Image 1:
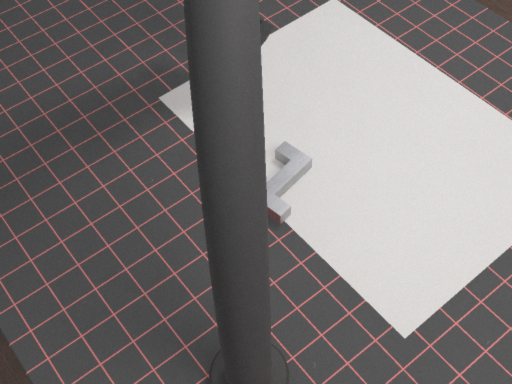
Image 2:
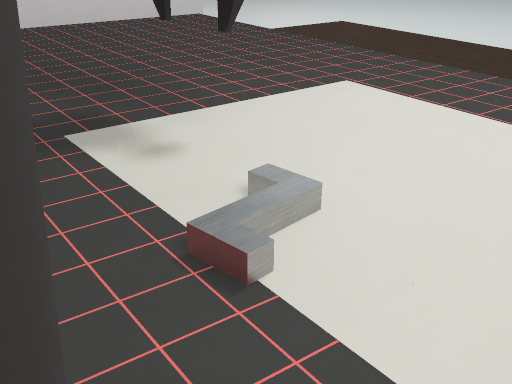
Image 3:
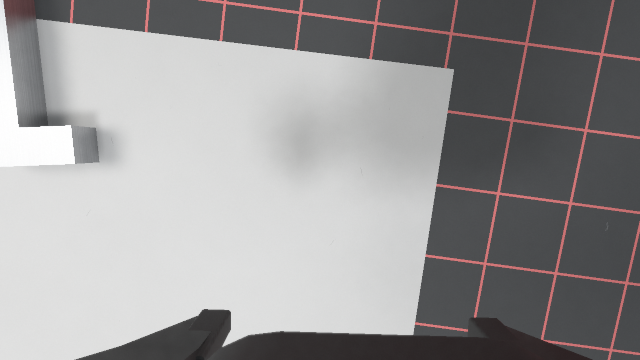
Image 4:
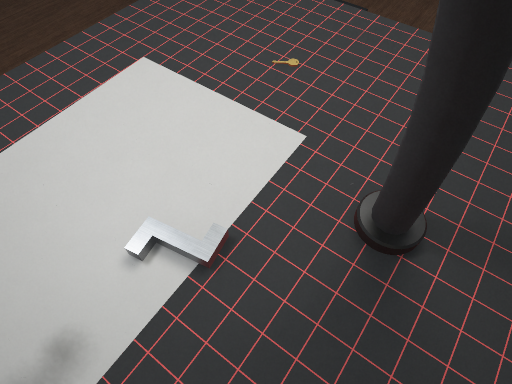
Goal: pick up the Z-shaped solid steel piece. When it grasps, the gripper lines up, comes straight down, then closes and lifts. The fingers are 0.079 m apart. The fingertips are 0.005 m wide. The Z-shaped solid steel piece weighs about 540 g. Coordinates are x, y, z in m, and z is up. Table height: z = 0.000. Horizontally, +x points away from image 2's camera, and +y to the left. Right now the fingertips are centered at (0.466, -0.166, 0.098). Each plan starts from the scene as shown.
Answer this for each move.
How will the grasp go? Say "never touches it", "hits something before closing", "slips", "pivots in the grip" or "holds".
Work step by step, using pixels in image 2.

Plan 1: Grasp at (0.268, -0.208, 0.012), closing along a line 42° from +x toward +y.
Open fingertips: (195, 188) and (275, 229)
Their height above the table: 0.012 m
Way in: clear.
The fingers overlap it by 0.008 m from their tips.
Width at the pads: 0.020 m
Once gripped, the pads press on it head-on.
Weight: about 540 g
Center of mass: (259, 215), 0.008 m horizontally from the middle of where it's gripped
The pads can hold that.
Answer: holds

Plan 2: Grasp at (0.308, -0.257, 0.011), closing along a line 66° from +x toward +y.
Open fingertips: (252, 175) and (357, 194)
Their height above the table: 0.011 m
Way in: clear.
The fingers overlap it by 0.009 m from their tips.
They meet a corner or a slope.
That's too steep for friction to hold.
Answer: slips
